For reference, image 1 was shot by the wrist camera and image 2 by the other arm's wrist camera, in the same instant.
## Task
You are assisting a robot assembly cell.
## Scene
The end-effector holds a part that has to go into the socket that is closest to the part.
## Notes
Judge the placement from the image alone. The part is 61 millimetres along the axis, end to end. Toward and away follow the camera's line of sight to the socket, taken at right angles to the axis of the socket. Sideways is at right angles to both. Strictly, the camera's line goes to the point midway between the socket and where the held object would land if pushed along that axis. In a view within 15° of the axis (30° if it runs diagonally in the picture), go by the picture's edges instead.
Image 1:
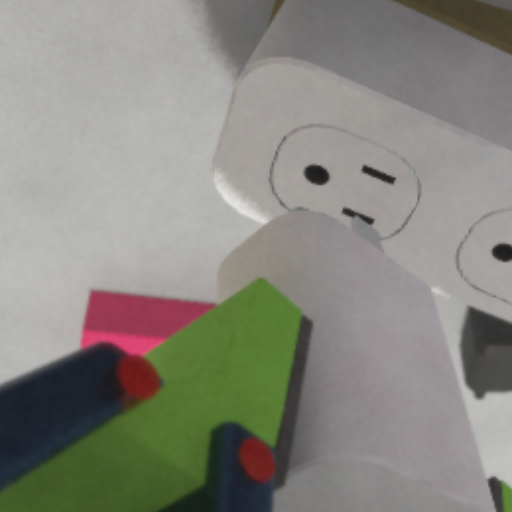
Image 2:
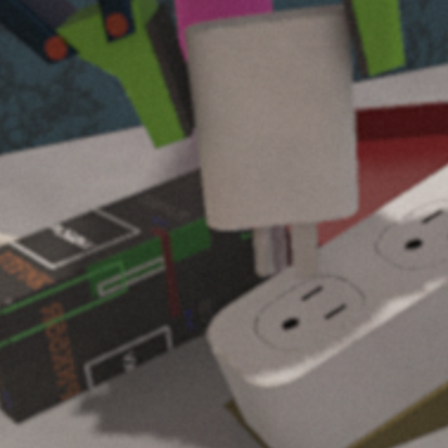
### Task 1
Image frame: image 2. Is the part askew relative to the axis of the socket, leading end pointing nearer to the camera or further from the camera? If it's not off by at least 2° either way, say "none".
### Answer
Nearer

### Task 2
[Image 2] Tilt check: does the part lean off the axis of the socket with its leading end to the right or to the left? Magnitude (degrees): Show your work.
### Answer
Leading end at (287, 271)
50 mm back along its center line: (270, 68)
If it were straight, that would be at (224, 98)
The difference has a component of 55.2 px to the right
At about 4.33 px/mm, that's 55.2 / 4.33 = 12.7 mm
Its back end leans asin(12.7 / 50) = 15° that way, so its leading end points to the left
Answer: 15° left

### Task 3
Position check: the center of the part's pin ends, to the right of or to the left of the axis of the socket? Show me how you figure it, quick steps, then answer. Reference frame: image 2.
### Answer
Leading end at (287, 271), socket at (308, 312)
Gap along the axis ≈ 14.5 mm
Pushed straight in, it lands at (303, 313)
Its miss has a component of 5.0 px to the left
Scale that way ≈ 3.67 px/mm
Offset = 5.0 / 3.67 = 1.4 mm
Answer: Left

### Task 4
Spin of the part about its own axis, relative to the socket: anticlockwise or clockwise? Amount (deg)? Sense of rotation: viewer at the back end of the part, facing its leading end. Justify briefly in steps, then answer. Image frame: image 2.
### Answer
Across its leading end, its midline runs from (257, 274) to (318, 268)
Matched to the socket, that would run from (260, 278) to (314, 264)
So it's rolled about 29° clockwise
Answer: 29° clockwise

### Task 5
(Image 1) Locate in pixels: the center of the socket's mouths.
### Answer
(344, 186)

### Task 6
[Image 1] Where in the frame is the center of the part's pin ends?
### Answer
(321, 231)

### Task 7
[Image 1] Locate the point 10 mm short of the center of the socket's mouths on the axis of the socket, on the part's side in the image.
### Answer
(331, 219)

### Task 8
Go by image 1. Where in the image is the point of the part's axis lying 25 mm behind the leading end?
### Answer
(337, 330)

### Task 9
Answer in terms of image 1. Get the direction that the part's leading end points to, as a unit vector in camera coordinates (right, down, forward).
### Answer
[-0.22, -0.65, 0.73]

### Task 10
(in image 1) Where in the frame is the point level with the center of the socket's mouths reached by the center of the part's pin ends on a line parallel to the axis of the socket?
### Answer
(339, 181)

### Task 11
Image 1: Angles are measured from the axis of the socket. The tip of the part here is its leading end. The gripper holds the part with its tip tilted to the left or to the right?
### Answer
The tip is tilted to the left.

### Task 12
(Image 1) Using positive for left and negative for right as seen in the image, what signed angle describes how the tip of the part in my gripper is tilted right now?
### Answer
19°
